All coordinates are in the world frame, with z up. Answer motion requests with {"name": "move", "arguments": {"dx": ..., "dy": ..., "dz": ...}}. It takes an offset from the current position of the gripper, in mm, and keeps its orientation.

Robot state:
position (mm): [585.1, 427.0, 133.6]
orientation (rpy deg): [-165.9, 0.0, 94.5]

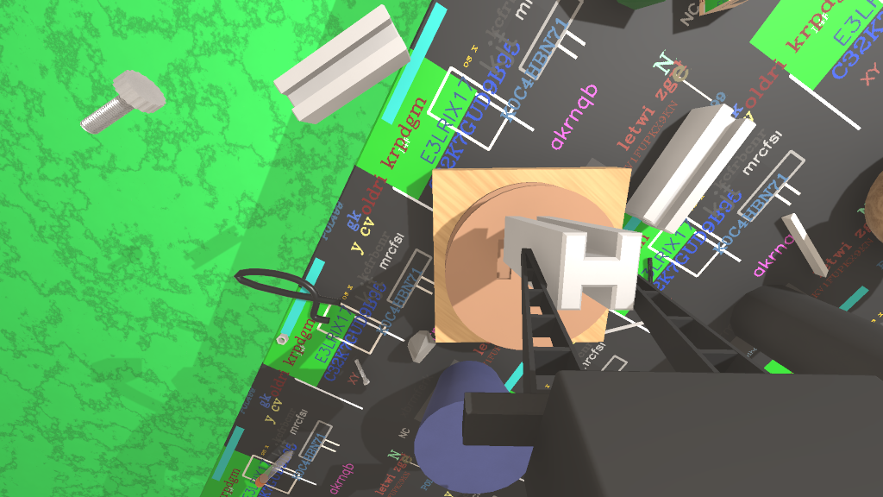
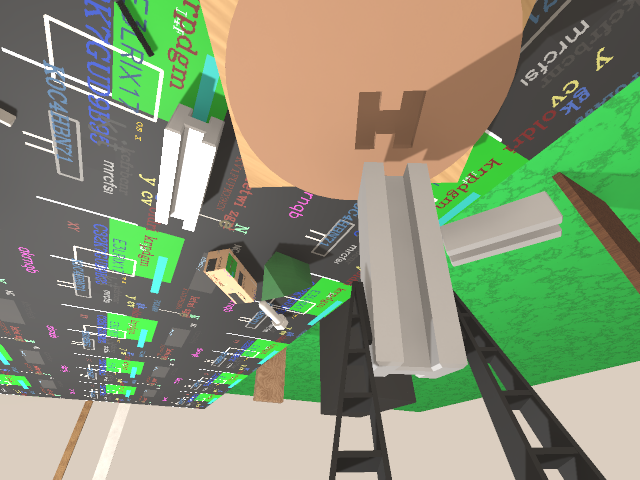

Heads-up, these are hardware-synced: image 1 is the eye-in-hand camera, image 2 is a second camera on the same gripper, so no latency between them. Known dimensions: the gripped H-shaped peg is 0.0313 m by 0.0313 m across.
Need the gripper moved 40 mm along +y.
{"name": "move", "arguments": {"dx": 0.0, "dy": 40.0, "dz": 0.0}}
